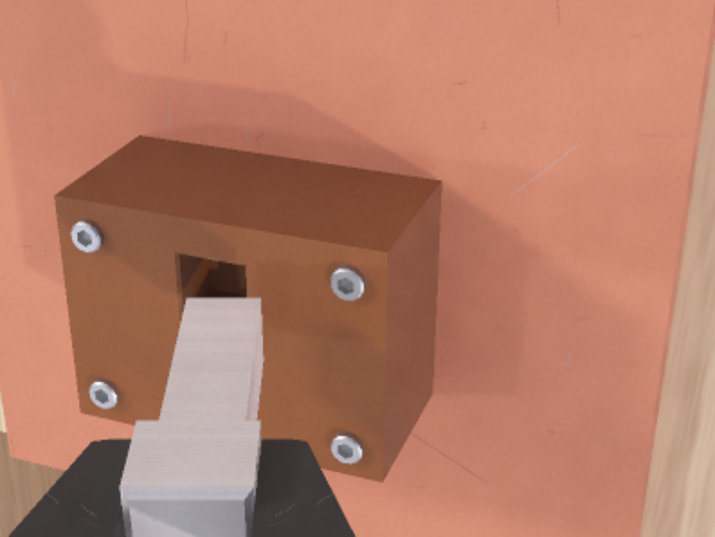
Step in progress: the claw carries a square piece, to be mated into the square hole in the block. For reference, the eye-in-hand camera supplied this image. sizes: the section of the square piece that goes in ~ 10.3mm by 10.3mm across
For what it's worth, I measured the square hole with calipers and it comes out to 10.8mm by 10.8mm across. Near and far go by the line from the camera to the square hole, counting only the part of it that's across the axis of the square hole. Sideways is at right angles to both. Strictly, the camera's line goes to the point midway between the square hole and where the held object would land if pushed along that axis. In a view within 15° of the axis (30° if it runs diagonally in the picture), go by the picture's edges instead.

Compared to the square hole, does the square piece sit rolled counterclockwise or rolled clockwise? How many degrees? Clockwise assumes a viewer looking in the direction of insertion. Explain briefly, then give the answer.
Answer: Across its tip, its midline runs from [189, 329] to [262, 329]
Matched to the square hole, that would run from [189, 329] to [262, 329]
So it's rolled about 0°
Answer: 0°
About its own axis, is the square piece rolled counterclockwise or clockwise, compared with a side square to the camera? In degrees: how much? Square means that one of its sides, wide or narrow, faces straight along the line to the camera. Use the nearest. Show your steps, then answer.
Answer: Across its tip, its midline runs from [189, 329] to [262, 329]
Square to the camera, that would run from [189, 323] to [261, 335]
So it's rolled about 11° counterclockwise
Answer: 11° counterclockwise
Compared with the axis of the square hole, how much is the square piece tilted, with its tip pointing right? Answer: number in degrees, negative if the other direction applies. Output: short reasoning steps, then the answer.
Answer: Tip at [225, 329]
30 mm back along its center line: [203, 464]
If it were straight, that would be at [118, 448]
The difference has a component of 72.2 px right
At about 8.33 px/mm, that's 72.2 / 8.33 = 8.7 mm
Its tail end leans asin(8.7 / 30) = 17° that way, so its tip points left
Answer: -17
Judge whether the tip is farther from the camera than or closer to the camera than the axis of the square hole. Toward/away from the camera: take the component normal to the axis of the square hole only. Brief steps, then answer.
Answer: Tip at [225, 329], square hole at [212, 293]
Gap along the axis ≈ 8.8 mm
Pushed straight in, it lands at [251, 300]
Its miss has a component of 21.4 px closer to the camera
Scale that way ≈ 5.34 px/mm
Offset = 21.4 / 5.34 = 4.0 mm
Answer: Closer
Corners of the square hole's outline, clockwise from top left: [177, 255], [244, 267], [247, 331], [182, 318]
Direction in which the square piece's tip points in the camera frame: [0.00, -0.51, 0.86]
